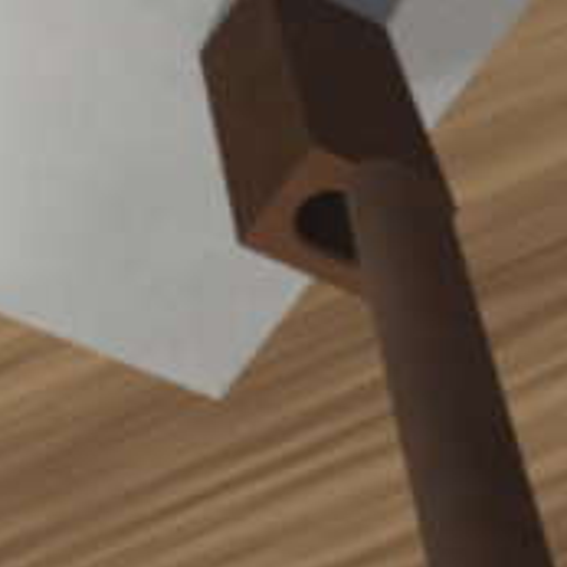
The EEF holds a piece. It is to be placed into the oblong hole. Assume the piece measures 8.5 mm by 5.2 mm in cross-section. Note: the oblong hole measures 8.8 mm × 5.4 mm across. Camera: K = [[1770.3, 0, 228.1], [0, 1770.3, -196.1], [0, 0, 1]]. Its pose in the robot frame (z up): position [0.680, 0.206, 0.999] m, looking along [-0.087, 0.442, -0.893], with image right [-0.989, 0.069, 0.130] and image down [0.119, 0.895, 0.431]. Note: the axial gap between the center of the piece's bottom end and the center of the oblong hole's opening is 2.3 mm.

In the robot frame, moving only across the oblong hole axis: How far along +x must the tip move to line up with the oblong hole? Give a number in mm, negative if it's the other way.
3
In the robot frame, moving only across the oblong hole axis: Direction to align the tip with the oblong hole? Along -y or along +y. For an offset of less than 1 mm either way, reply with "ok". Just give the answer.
+y
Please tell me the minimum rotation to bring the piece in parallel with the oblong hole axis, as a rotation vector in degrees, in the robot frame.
[4, -2, 0]
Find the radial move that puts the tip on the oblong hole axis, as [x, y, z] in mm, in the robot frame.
[3.3, 4.7, 0.0]
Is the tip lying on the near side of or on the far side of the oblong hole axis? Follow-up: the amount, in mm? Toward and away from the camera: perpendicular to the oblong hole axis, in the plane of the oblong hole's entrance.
4 mm to the near side
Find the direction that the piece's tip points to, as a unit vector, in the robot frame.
[-0.04, -0.06, -1.00]
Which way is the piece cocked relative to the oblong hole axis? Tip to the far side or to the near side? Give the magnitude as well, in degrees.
3 degrees to the near side
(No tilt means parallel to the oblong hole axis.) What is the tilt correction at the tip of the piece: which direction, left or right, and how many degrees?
Left, 3°
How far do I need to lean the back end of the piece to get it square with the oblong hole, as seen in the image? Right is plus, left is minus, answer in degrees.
3°
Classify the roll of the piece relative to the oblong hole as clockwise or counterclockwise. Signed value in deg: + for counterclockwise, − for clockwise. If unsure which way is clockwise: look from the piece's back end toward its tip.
-4
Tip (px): [395, 192]
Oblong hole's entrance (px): [348, 228]
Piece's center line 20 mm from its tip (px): [448, 400]
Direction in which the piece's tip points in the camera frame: [-0.09, -0.49, 0.87]
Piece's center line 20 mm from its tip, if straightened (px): [460, 384]
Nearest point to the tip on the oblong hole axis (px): [354, 247]
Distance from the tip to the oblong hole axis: 6 mm
